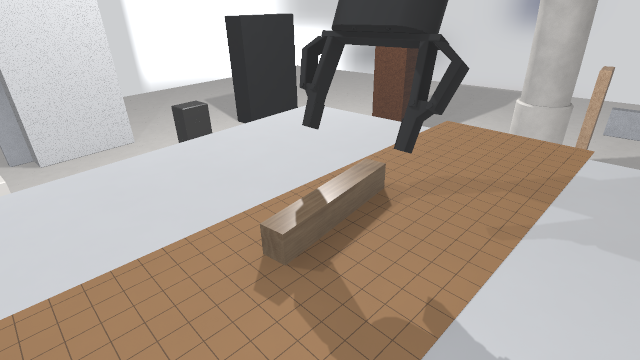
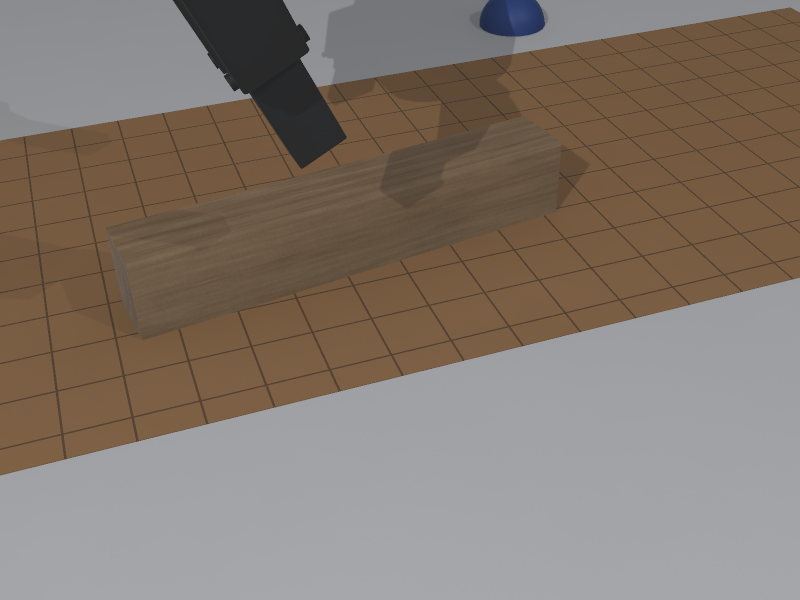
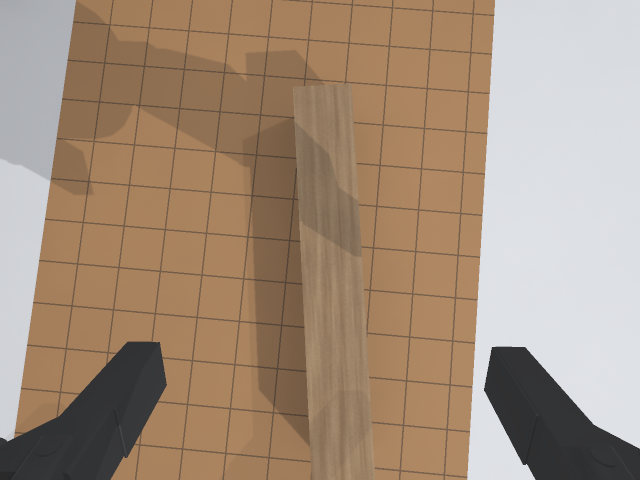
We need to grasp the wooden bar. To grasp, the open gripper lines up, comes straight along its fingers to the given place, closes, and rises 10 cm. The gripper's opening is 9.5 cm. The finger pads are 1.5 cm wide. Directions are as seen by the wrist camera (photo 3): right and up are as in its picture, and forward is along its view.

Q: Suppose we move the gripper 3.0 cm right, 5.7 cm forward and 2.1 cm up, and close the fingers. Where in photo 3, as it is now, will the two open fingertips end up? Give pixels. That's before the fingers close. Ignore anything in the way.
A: [283, 275] and [500, 277]

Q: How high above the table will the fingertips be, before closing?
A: 1.7 cm

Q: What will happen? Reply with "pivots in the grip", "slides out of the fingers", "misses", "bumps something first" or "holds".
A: holds
